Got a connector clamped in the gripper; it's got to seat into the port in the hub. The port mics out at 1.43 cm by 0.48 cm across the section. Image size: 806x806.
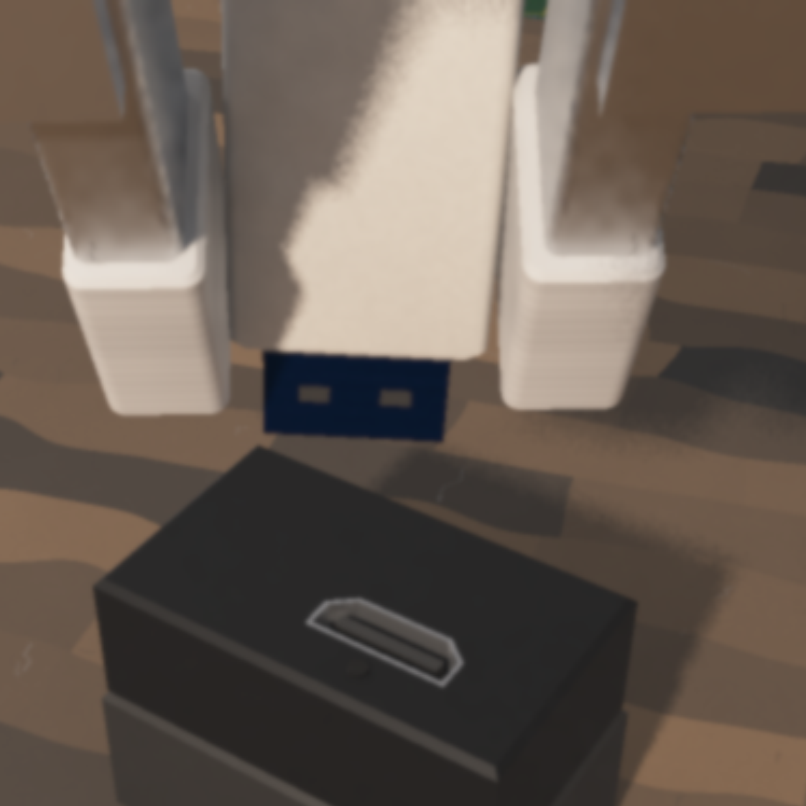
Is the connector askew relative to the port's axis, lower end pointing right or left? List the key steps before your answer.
Lower end at [354, 422]
30 mm back along its center line: [369, 65]
If it were straight, that would be at [352, 59]
The difference has a component of 18.1 px right
At about 15.06 px/mm, that's 18.1 / 15.06 = 1.2 mm
Its top leans asin(1.2 / 30) = 2° that way, so its lower end points left
So: Left
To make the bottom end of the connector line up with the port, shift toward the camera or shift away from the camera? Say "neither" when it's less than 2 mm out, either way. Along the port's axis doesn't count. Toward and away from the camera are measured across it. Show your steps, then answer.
Lower end at [354, 422], port at [389, 636]
Gap along the axis ≈ 29.0 mm
Pushed straight in, it lands at [355, 682]
Its miss has a component of 45.9 px toward the camera
Scale that way ≈ 7.78 px/mm
Offset = 45.9 / 7.78 = 5.9 mm
So: Away
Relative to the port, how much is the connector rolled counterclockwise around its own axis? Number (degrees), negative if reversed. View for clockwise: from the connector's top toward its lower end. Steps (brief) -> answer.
Across its lower end, its midline runs from [264, 417] to [443, 426]
Matched to the port, that would run from [281, 390] to [430, 455]
So it's rolled about 32° counterclockwise
So: 32
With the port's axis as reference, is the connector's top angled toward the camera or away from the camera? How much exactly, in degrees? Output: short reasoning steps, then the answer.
Lower end at [354, 422]
30 mm back along its center line: [369, 65]
If it were straight, that would be at [352, 59]
The difference has a component of 5.2 px toward the camera
At about 6.43 px/mm, that's 5.2 / 6.43 = 0.8 mm
Its top leans asin(0.8 / 30) = 2° that way, so its lower end points away from the camera
So: Toward, 2°
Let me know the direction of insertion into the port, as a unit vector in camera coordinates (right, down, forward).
[0.00, 0.77, 0.64]
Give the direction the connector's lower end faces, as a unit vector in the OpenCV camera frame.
[-0.04, 0.75, 0.66]
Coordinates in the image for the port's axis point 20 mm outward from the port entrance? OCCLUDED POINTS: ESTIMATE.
[391, 466]
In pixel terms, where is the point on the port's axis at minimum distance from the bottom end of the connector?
[392, 379]
